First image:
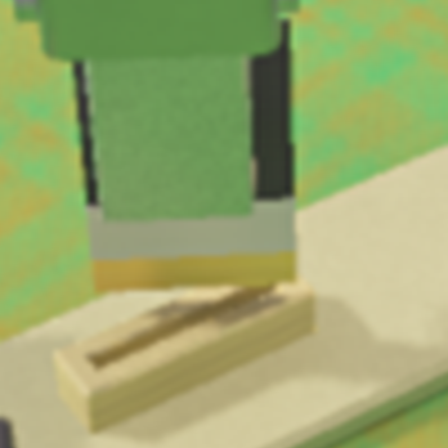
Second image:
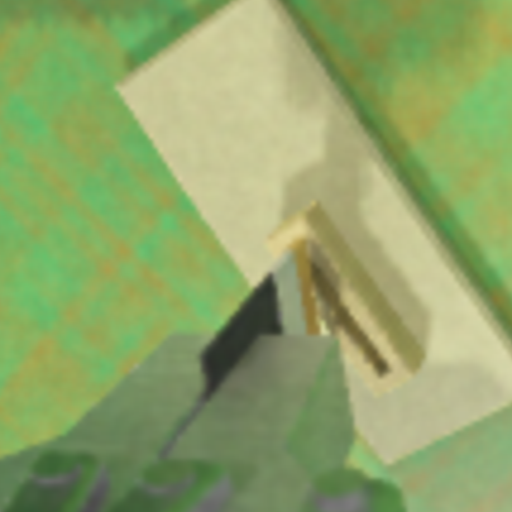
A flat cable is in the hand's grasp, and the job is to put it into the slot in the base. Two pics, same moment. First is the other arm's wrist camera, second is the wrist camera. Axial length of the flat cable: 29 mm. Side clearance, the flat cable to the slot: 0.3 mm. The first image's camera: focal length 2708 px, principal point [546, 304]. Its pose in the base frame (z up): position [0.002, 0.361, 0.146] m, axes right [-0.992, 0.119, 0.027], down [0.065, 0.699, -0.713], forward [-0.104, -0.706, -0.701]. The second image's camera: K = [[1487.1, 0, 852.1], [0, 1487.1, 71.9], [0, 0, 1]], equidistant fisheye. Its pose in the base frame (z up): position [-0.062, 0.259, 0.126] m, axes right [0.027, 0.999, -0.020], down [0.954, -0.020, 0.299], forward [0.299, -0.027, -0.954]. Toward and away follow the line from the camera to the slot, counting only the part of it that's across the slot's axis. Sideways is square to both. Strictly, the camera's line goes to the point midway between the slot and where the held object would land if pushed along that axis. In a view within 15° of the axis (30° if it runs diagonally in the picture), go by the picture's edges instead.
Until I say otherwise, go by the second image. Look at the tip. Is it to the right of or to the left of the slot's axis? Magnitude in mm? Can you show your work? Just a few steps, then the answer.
Tip at [312, 307], slot at [338, 310]
Gap along the axis ≈ 1.7 mm
Pushed straight in, it lands at [317, 301]
Its miss has a component of 22.4 px to the left
Scale that way ≈ 8.87 px/mm
Offset = 22.4 / 8.87 = 2.5 mm
=> left, 2.5 mm
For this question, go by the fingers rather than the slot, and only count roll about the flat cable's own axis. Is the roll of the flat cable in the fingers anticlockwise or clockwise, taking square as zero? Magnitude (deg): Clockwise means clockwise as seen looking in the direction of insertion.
0°
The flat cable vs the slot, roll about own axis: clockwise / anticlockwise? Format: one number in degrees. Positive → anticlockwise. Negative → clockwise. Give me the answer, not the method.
-29
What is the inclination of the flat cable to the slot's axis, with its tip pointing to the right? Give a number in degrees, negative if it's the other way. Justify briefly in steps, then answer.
Tip at [312, 307]
10 mm back along its center line: [282, 347]
If it were straight, that would be at [280, 349]
The difference has a component of 0.9 px to the right
At about 9.44 px/mm, that's 0.9 / 9.44 = 0.1 mm
Its back end leans asin(0.1 / 10) = 1° that way, so its tip points to the left
=> -1
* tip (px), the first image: [196, 284]
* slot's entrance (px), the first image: [185, 319]
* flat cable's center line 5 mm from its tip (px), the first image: [193, 242]
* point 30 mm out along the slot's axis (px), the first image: [160, 44]
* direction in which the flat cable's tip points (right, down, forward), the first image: [-0.05, 0.69, 0.72]
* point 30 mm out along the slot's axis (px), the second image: [239, 448]
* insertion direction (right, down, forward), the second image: [0.02, -0.30, 0.95]
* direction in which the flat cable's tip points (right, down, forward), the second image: [-0.01, -0.28, 0.96]
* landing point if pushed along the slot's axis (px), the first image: [197, 299]
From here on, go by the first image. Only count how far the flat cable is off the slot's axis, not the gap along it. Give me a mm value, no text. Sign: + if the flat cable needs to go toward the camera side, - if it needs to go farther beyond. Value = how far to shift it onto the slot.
2.4
